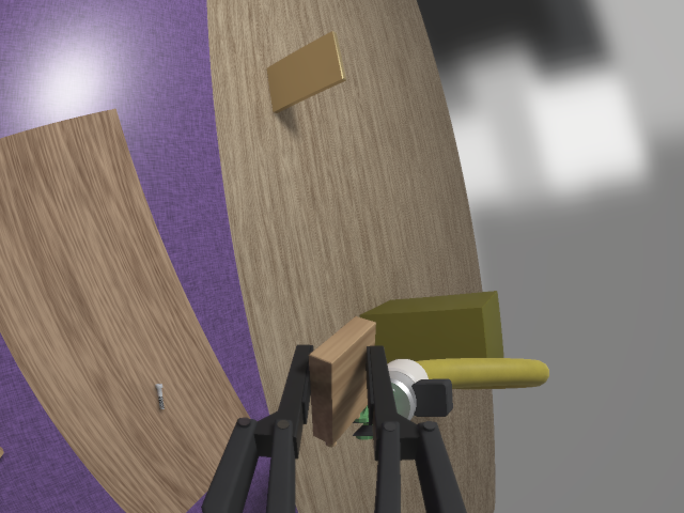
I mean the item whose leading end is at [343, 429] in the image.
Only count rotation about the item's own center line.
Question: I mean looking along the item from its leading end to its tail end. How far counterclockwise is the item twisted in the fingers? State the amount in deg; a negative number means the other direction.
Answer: +31
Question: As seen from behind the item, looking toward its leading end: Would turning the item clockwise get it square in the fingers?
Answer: no
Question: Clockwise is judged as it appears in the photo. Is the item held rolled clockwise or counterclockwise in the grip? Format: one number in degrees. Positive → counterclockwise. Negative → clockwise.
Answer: -31
